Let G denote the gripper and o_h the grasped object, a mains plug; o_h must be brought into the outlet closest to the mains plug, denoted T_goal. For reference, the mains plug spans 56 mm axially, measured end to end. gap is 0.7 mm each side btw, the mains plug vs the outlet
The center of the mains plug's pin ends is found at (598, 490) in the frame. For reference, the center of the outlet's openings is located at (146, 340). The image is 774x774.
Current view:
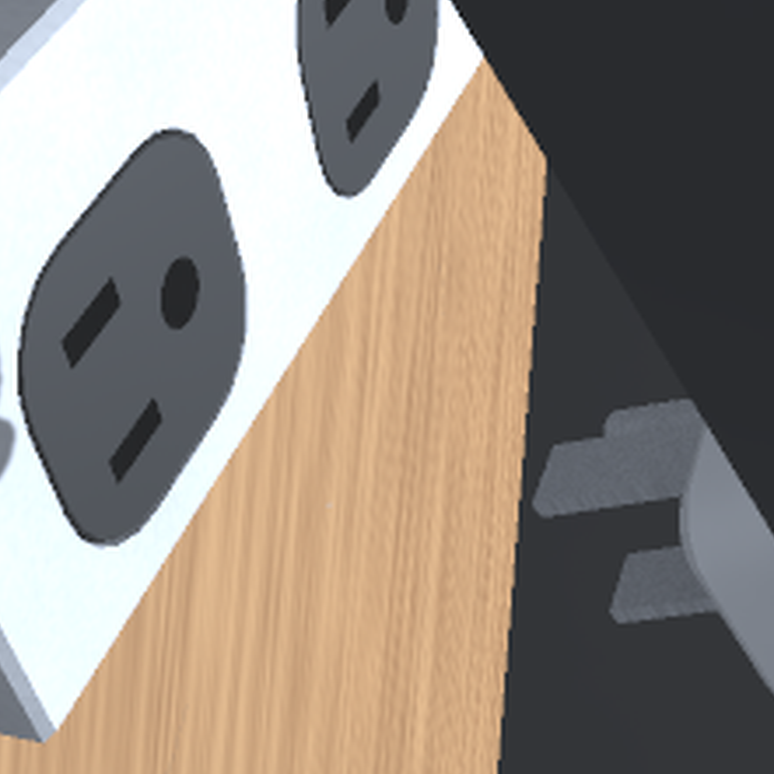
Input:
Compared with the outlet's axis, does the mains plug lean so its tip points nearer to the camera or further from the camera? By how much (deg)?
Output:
17° further
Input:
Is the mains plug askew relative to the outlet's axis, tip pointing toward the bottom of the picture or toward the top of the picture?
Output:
Down
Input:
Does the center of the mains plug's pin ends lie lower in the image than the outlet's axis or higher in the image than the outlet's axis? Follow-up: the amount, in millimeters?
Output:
4 mm lower
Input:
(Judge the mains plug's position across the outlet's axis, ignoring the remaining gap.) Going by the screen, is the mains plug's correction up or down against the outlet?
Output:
The correction is up on the screen.
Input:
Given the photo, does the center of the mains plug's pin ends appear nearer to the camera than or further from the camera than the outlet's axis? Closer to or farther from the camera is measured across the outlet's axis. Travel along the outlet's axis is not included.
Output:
Further
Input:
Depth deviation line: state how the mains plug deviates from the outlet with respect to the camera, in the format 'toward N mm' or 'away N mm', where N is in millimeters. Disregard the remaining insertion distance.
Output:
away 1 mm
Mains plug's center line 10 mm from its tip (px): (709, 473)
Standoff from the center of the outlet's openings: 37 mm
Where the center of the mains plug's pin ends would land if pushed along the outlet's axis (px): (143, 389)
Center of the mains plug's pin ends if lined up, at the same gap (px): (605, 443)
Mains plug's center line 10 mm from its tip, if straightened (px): (719, 517)
